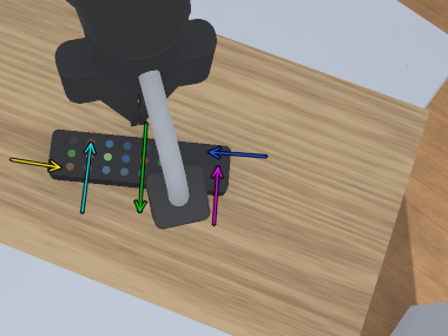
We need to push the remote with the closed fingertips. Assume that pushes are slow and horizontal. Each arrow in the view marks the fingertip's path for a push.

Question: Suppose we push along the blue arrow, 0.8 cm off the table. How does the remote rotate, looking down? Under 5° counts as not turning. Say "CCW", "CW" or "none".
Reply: none
